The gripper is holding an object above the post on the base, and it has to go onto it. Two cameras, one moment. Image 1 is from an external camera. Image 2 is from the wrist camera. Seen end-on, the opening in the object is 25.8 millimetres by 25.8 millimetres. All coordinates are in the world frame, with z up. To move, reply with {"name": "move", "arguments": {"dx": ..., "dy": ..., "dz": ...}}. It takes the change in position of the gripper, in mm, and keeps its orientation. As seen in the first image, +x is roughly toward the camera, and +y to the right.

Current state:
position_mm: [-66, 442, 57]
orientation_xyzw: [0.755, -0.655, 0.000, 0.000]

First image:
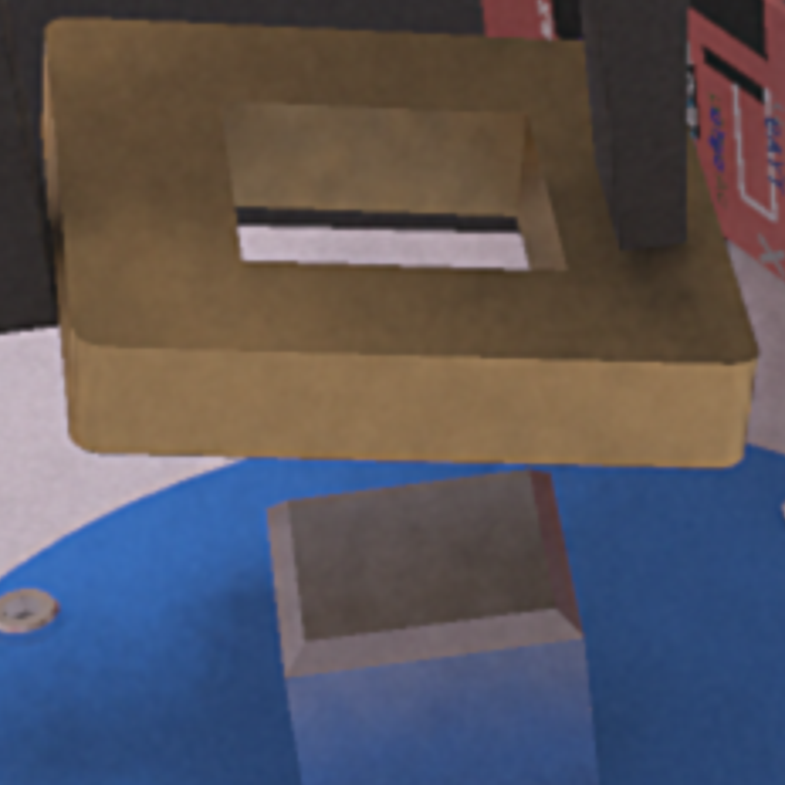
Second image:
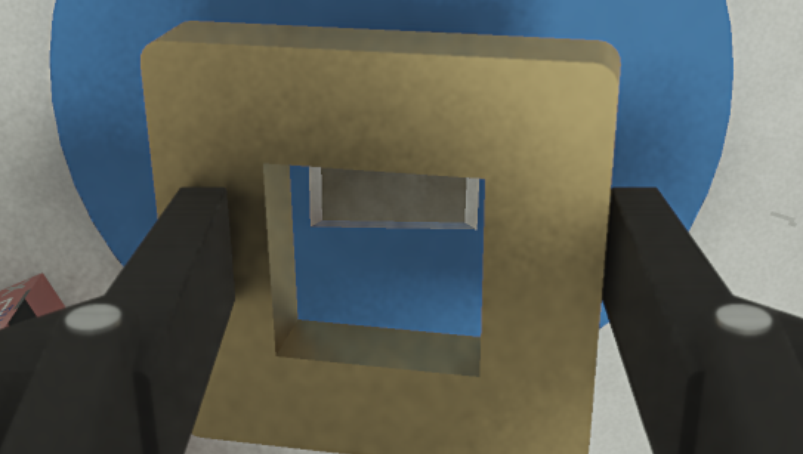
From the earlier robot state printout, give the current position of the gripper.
[-66, 442, 57]

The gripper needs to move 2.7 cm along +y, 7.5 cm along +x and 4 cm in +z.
{"name": "move", "arguments": {"dx": 75, "dy": 27, "dz": 40}}

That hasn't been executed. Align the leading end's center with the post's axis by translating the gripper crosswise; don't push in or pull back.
{"name": "move", "arguments": {"dx": 2, "dy": 0, "dz": 0}}
